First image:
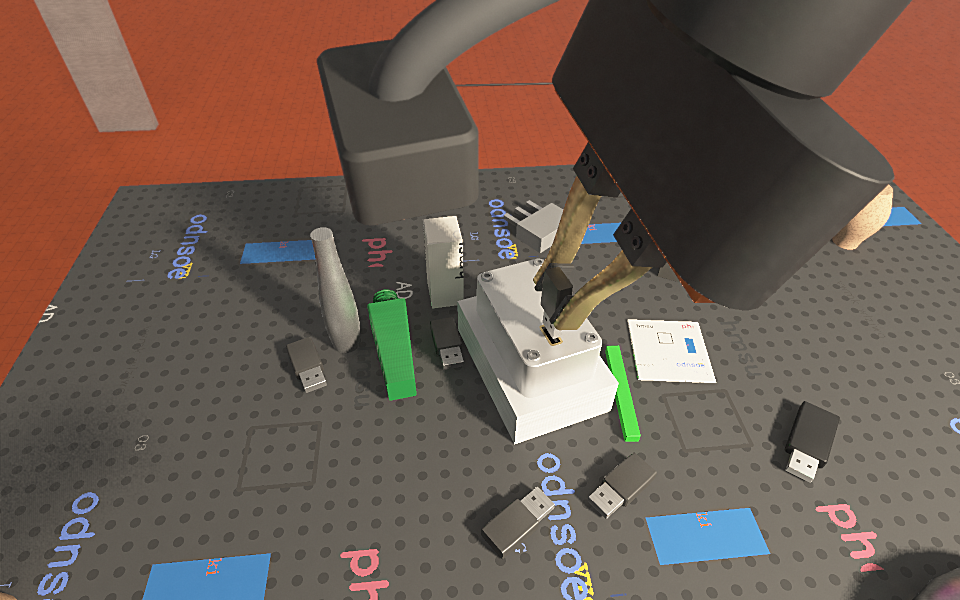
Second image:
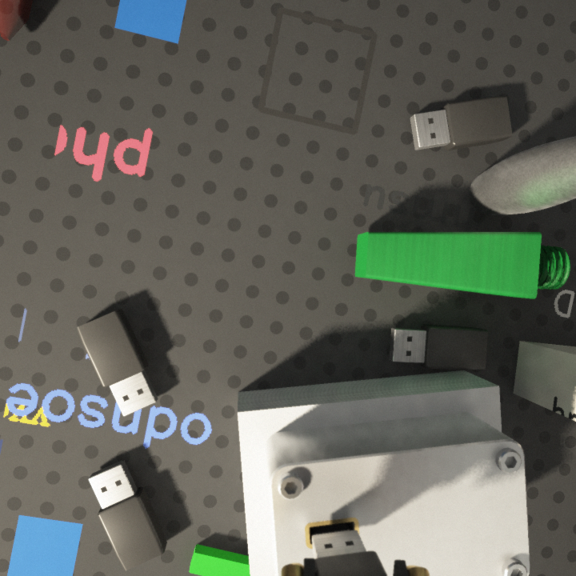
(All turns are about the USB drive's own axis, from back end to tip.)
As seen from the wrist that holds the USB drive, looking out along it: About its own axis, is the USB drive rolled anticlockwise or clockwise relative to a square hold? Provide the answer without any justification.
anticlockwise
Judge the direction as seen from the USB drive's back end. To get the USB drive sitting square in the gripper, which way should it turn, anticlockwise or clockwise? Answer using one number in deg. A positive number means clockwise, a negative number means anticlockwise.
4.1
